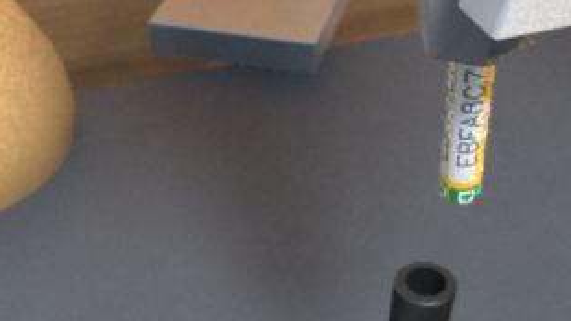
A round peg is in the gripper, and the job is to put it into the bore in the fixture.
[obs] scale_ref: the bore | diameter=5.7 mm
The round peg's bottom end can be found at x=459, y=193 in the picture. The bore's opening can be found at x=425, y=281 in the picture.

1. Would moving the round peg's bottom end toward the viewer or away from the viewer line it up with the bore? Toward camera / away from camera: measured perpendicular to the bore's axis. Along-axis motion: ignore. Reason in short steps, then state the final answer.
Leading end at x=459, y=193, bore at x=425, y=281
Gap along the axis ≈ 14.8 mm
Pushed straight in, it lands at x=442, y=275
Its miss has a component of 8.5 px away from the viewer
Scale that way ≈ 5.06 px/mm
Offset = 8.5 / 5.06 = 1.7 mm
So: toward

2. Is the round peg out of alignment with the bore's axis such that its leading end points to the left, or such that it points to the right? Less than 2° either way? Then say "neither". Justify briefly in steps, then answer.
Leading end at x=459, y=193
20 mm back along its center line: x=473, y=50
If it were straight, that would be at x=488, y=49
The difference has a component of 14.5 px to the left
At about 9.45 px/mm, that's 14.5 / 9.45 = 1.5 mm
Its rear end leans asin(1.5 / 20) = 4° that way, so its leading end points to the right
So: right

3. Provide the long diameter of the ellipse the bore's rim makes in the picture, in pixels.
41 px

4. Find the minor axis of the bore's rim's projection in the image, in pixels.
29 px

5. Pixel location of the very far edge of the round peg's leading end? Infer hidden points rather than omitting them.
x=460, y=183

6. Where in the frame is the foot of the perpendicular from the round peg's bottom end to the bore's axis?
x=440, y=199
